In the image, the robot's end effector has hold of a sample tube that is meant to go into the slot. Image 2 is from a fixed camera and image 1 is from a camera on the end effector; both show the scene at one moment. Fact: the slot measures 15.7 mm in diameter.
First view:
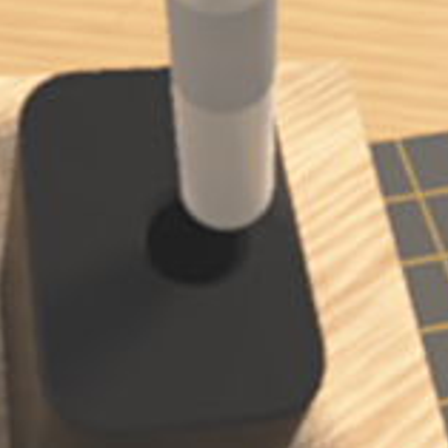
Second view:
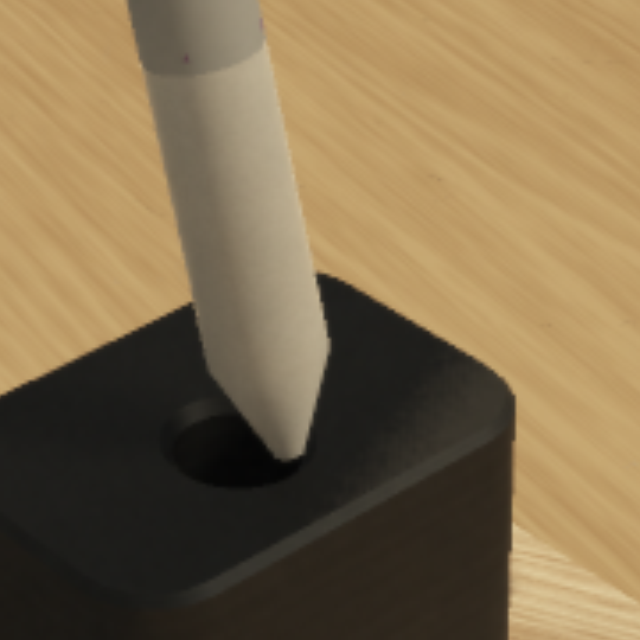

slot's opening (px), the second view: (238, 440)
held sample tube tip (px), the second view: (289, 451)
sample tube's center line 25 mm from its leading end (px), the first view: (225, 153)
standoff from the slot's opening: 0.5 mm
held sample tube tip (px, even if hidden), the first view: (227, 217)
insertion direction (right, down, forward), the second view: [0.04, 0.92, 0.40]
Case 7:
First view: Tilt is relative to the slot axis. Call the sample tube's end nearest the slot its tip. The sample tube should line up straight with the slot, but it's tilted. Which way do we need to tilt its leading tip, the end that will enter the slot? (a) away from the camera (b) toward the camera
b
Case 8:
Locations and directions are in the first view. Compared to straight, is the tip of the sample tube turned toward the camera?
No
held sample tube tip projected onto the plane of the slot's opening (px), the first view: (227, 219)
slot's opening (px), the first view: (193, 236)
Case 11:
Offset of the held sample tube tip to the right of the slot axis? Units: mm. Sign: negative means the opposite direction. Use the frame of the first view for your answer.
4.4
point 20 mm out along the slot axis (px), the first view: (213, 174)
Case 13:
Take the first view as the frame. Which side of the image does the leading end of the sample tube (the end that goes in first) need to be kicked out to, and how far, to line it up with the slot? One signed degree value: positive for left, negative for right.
8.2°
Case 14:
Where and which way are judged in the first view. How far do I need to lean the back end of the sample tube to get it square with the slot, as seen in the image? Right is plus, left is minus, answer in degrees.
8.2°
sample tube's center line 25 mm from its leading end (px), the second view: (248, 264)
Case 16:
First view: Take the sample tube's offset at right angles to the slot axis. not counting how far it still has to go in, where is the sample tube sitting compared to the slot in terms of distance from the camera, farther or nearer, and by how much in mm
farther, 5.0 mm
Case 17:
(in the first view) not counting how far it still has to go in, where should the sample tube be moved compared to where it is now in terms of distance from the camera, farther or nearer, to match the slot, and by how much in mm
nearer, 5.0 mm
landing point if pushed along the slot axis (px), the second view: (289, 455)
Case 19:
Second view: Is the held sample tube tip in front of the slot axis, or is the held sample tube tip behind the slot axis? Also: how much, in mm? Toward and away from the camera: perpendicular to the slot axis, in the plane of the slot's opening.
2.8 mm in front
